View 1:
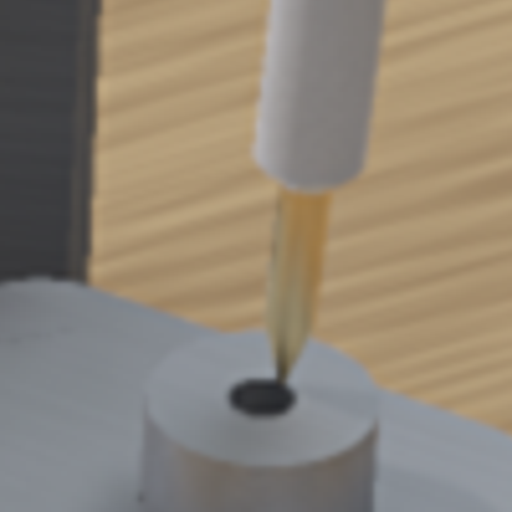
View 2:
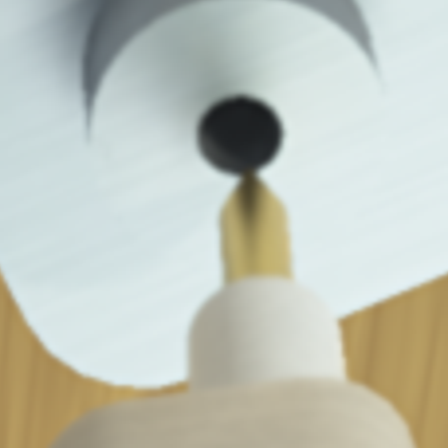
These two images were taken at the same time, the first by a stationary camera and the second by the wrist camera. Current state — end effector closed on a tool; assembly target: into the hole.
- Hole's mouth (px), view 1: [262, 397]
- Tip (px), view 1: [282, 382]
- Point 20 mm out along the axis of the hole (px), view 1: [274, 179]
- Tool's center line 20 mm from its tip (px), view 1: [308, 166]
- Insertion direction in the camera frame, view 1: [0.06, 0.81, 0.59]
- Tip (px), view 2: [249, 172]
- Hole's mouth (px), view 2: [239, 135]
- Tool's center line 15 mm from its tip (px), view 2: [259, 292]
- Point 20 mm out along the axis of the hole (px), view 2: [266, 284]
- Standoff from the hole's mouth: 0.2 mm
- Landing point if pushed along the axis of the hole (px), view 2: [249, 171]
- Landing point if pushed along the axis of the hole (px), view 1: [282, 384]

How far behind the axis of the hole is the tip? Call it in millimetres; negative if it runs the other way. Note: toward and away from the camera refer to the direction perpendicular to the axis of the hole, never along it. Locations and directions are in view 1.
1.9

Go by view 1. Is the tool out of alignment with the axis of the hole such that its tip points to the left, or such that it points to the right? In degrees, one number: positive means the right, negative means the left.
-2.9

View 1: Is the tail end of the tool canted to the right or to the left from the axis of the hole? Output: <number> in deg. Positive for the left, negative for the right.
-2.9

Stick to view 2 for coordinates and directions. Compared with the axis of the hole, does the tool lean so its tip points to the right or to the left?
Right
